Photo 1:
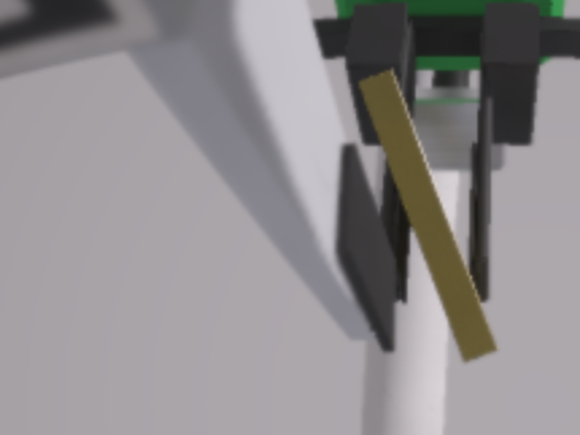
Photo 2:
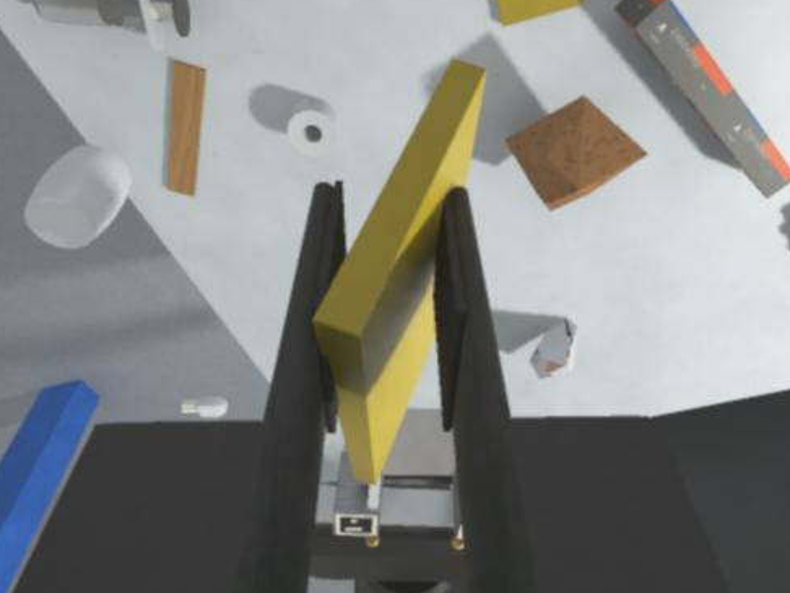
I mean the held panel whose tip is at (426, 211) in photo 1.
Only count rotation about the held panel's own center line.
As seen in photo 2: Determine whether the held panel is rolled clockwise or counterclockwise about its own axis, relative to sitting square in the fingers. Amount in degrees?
Clockwise, 21 degrees
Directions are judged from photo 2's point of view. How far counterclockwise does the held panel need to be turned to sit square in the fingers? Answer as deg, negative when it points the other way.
21
